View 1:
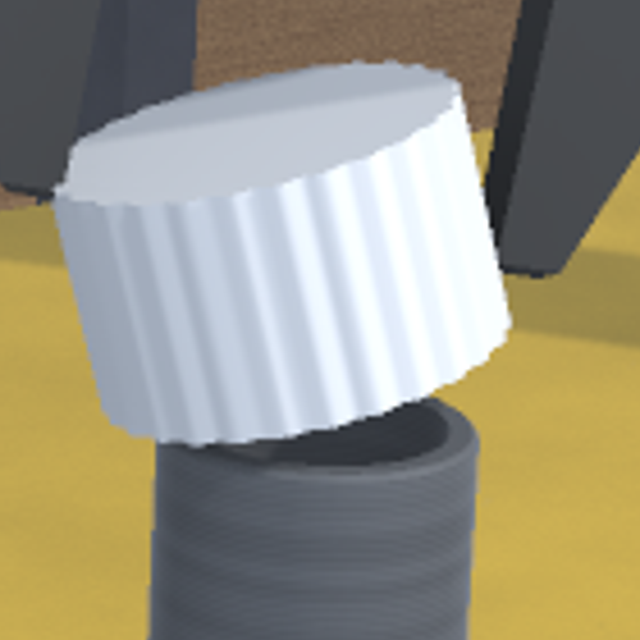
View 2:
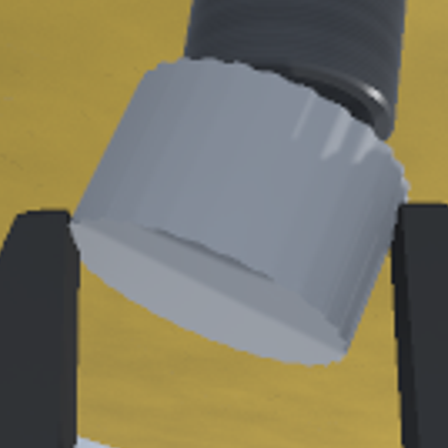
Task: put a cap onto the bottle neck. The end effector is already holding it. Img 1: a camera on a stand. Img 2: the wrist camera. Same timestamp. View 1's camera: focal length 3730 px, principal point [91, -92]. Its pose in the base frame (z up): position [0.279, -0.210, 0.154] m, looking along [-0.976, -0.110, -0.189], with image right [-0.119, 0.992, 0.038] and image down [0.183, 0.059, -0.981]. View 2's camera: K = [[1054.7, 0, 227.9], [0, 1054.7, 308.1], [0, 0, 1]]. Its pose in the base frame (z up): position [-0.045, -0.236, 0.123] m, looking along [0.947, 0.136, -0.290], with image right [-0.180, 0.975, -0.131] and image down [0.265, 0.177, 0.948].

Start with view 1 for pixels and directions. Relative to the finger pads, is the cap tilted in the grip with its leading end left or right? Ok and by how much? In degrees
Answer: right, 24°

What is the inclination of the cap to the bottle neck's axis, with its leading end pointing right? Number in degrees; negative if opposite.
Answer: 15

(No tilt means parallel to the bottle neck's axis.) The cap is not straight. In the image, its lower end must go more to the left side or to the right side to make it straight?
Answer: left

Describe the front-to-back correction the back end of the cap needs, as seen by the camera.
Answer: Leaning away from the camera

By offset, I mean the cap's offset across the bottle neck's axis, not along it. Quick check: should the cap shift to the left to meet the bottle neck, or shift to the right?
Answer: It should shift to the right.
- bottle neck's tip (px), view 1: [317, 421]
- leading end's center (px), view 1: [305, 360]
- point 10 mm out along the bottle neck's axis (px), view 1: [325, 274]
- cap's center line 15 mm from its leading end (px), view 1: [255, 145]
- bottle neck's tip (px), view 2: [284, 120]
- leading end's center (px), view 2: [271, 148]
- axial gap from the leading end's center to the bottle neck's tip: 3.7 mm
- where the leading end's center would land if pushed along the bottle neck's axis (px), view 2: [275, 112]
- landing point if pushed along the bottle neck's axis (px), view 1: [302, 415]

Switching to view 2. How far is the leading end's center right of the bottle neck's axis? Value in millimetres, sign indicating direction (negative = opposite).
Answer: -0.9

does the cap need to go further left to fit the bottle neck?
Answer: no

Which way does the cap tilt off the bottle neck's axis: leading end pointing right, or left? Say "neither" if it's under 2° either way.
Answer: right

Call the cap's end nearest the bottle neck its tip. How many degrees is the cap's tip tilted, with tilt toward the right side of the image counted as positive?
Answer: 15°
